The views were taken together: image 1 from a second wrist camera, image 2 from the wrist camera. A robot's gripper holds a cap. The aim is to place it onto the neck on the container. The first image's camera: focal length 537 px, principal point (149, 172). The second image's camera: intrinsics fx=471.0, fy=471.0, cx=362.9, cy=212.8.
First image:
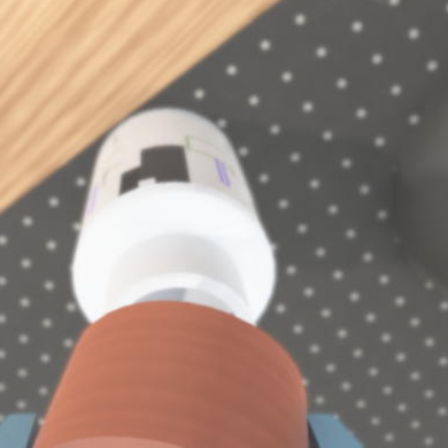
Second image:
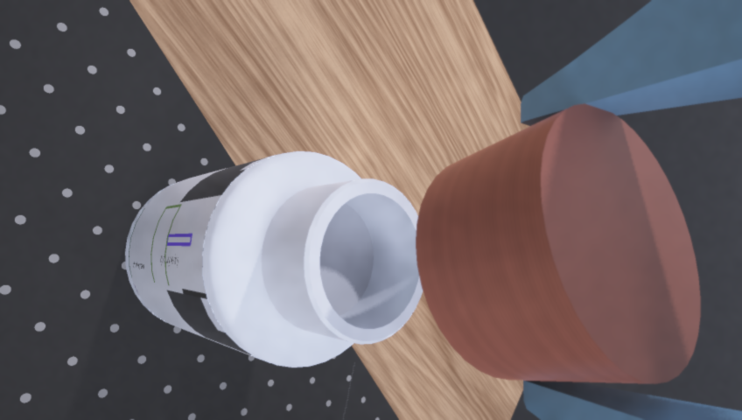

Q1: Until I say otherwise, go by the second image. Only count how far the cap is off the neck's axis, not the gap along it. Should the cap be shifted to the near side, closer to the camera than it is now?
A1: Yes
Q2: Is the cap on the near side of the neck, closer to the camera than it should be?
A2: No
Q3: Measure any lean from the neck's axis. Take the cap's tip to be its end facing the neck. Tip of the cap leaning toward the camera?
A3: No
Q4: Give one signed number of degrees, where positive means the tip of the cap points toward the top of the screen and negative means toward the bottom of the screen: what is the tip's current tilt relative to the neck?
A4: -12
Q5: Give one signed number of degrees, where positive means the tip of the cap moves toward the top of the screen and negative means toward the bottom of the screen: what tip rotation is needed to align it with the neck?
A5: 12
